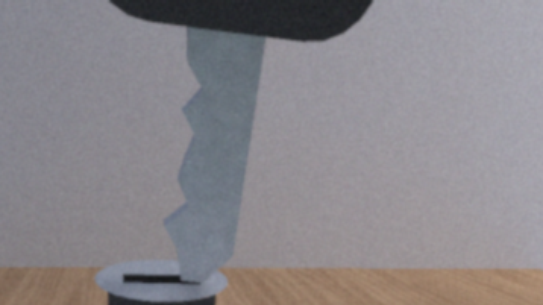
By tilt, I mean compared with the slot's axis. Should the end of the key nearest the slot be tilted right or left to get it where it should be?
right
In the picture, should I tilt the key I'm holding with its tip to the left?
No
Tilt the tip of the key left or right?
Right
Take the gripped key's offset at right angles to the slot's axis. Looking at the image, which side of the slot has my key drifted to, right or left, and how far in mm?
Right, 3.0 mm
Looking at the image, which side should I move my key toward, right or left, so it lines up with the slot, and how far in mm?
Left, 3.0 mm
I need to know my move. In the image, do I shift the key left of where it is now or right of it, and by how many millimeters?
Left of it, 3.0 mm
